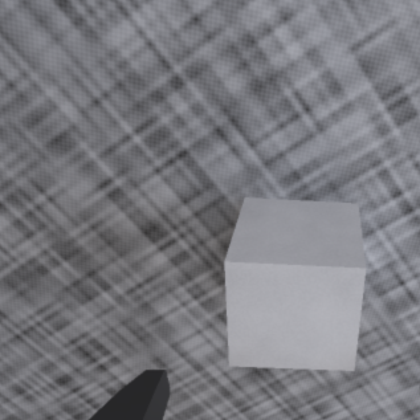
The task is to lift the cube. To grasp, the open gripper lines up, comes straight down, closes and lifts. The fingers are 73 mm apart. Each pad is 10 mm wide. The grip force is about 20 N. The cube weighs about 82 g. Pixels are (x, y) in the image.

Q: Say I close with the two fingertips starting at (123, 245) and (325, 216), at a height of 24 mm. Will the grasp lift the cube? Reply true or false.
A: false
